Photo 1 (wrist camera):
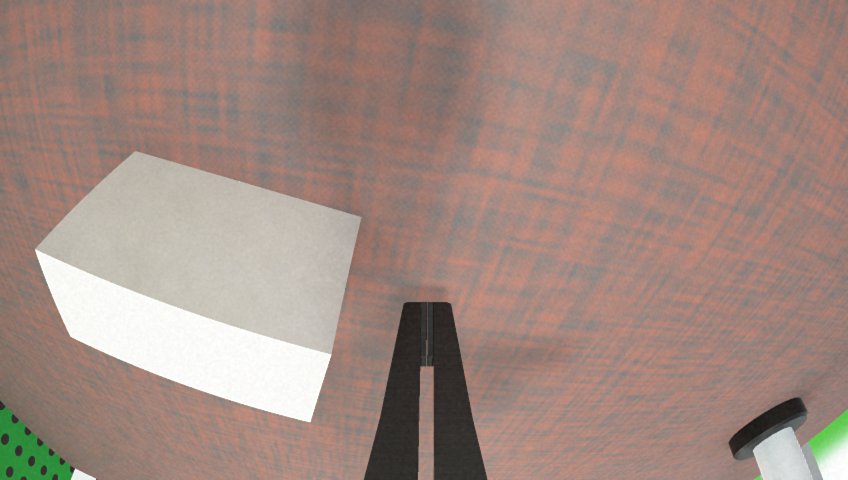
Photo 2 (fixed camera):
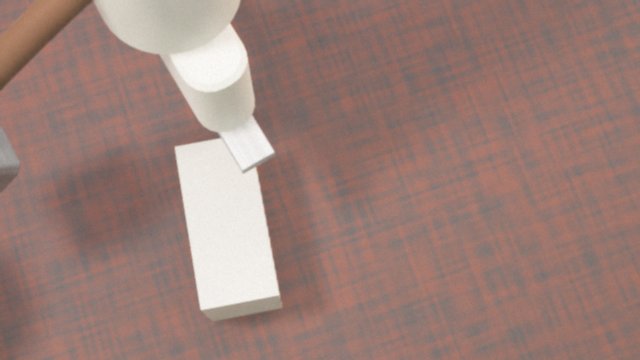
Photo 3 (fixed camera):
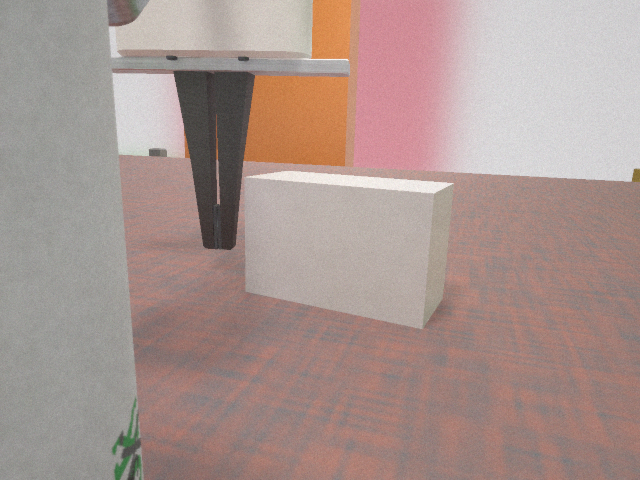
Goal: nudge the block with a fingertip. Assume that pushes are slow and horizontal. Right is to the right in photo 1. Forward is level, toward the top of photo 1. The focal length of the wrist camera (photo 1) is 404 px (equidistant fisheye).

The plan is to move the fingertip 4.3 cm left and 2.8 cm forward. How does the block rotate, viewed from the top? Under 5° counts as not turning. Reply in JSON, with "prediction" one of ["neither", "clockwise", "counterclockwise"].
{"prediction": "counterclockwise"}

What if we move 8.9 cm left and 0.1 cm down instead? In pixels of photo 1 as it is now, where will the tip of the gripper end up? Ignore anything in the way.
[196, 295]

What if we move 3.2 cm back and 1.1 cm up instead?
[426, 384]

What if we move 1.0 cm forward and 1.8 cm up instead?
[427, 327]

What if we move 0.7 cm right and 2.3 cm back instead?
[444, 347]
